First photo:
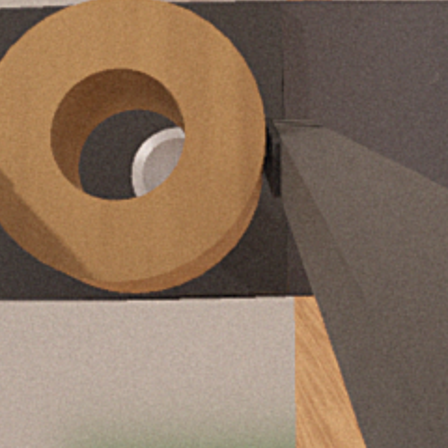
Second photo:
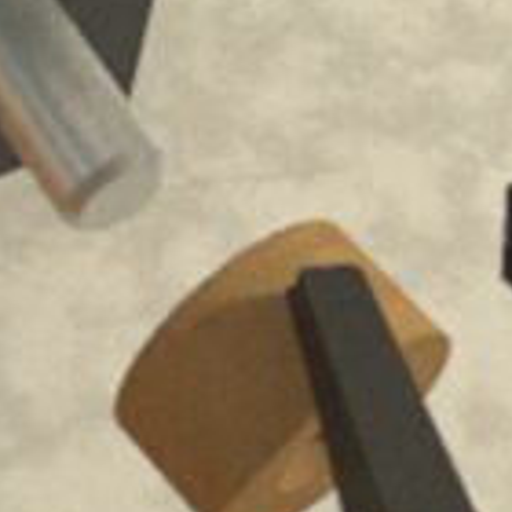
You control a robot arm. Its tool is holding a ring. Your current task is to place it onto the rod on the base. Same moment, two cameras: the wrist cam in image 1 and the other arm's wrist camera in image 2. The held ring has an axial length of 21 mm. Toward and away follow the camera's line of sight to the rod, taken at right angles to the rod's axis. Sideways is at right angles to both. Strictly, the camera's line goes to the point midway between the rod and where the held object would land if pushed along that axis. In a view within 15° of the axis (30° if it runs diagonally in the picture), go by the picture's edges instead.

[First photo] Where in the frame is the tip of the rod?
(178, 174)

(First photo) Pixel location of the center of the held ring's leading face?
(135, 165)

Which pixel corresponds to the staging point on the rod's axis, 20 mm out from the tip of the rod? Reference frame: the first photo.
(175, 165)

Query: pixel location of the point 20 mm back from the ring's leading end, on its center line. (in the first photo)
(117, 134)

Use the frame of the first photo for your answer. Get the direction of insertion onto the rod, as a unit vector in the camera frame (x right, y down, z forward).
[-0.01, 0.09, 1.00]

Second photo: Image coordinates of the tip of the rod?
(121, 199)

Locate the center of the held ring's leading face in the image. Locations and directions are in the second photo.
(228, 327)

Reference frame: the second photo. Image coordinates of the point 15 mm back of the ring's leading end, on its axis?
(304, 409)

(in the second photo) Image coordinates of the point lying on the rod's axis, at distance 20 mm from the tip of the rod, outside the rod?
(195, 308)

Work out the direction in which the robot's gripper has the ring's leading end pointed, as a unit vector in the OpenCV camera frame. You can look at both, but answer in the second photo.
[-0.58, -0.68, 0.45]

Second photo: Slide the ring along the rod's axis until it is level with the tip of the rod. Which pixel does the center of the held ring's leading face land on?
(124, 176)

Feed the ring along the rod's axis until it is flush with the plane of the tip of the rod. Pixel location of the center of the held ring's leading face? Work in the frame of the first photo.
(146, 177)

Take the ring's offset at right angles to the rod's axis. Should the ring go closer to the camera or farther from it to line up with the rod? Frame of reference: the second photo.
Farther

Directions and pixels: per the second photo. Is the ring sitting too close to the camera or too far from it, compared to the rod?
Too close

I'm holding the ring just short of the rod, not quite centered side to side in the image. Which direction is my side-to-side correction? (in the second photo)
Leftward.

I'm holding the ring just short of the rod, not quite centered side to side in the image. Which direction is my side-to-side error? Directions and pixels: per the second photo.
Rightward.

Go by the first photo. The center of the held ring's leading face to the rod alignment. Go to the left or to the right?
right

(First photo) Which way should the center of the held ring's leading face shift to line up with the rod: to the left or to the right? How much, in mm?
right, 5.9 mm

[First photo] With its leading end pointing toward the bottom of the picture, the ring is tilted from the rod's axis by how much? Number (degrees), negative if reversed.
7

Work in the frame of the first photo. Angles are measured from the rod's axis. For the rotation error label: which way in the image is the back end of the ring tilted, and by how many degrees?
Left, 3°
